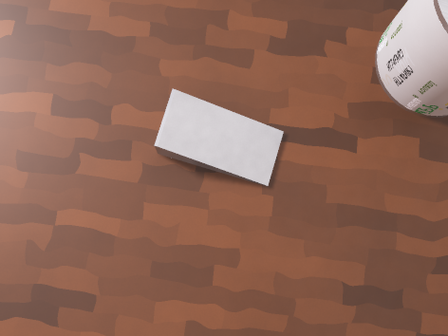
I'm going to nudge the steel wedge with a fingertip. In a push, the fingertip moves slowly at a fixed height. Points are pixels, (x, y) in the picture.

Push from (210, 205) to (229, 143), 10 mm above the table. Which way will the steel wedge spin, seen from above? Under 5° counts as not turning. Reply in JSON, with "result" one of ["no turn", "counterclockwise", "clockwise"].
{"result": "counterclockwise"}
